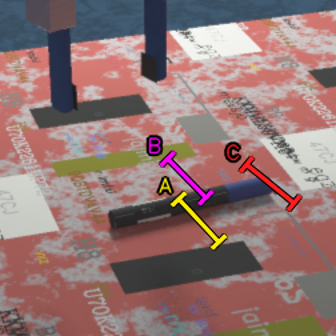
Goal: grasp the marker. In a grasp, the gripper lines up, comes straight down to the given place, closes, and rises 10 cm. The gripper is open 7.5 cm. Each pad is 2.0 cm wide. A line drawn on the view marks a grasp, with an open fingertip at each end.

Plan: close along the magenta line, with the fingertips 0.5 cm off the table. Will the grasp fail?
Yes
